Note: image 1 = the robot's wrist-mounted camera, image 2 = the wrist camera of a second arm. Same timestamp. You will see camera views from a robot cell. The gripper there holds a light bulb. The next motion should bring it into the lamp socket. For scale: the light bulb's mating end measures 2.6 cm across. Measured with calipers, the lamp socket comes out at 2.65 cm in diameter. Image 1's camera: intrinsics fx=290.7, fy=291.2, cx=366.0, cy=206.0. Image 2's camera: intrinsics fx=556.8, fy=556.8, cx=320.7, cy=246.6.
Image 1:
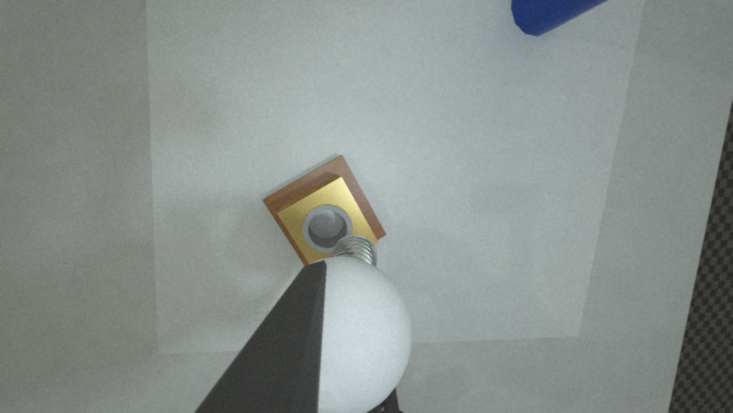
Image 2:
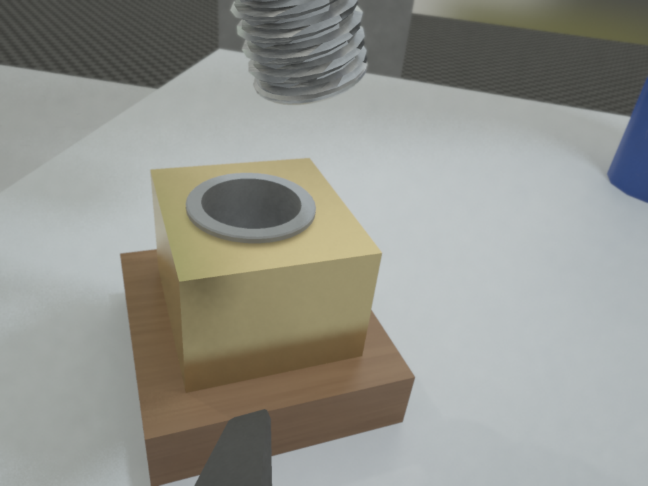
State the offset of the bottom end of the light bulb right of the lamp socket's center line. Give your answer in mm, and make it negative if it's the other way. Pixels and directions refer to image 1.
11.4
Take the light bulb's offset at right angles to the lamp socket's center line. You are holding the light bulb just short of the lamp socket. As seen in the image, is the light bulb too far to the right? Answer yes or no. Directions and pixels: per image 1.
Yes
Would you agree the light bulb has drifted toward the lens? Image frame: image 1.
No
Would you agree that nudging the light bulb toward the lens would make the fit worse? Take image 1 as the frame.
No
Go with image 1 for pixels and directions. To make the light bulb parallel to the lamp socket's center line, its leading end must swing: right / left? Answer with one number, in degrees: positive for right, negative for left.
-16.7
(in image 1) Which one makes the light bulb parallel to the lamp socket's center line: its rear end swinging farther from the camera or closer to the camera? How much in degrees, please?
6.7° closer
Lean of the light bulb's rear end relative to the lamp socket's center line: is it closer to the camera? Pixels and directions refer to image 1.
no
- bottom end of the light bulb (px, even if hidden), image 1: [355, 253]
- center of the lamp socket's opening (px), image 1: [327, 229]
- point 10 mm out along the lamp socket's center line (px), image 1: [328, 233]
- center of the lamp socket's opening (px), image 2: [251, 201]
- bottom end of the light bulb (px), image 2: [311, 76]
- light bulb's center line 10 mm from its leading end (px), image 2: [301, 32]
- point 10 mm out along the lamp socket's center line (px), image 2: [253, 167]
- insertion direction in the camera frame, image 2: [-0.10, 0.82, 0.56]
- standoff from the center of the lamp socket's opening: 37.2 mm
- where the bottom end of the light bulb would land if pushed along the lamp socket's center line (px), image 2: [298, 221]
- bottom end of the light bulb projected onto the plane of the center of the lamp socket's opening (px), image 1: [347, 236]
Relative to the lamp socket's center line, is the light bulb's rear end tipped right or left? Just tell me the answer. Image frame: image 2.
left
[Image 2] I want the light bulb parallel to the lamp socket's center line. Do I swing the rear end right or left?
right
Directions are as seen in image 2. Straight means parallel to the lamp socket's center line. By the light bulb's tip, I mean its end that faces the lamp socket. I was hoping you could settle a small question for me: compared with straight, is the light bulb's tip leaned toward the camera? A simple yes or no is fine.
No
